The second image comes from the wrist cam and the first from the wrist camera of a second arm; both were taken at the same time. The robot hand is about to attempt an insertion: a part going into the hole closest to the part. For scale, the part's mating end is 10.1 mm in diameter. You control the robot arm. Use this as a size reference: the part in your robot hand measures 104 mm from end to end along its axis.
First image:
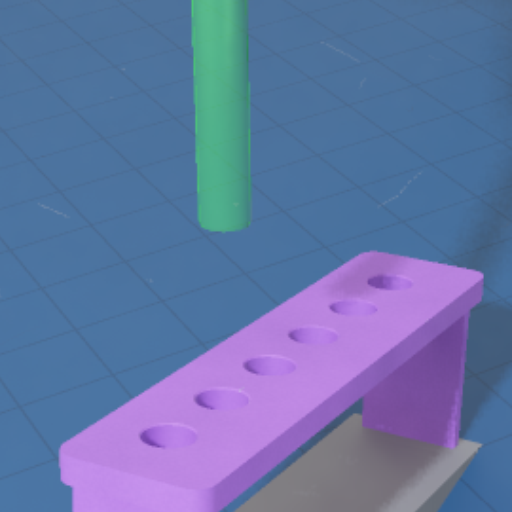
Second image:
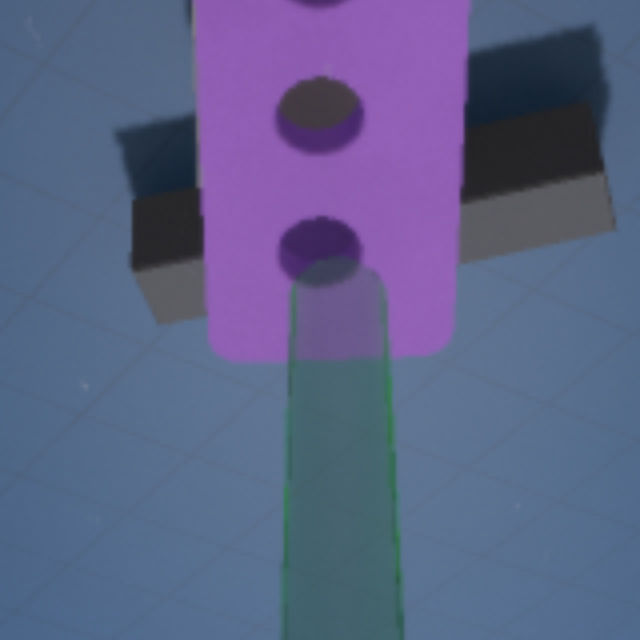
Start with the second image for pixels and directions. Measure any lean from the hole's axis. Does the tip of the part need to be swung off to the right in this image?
No.
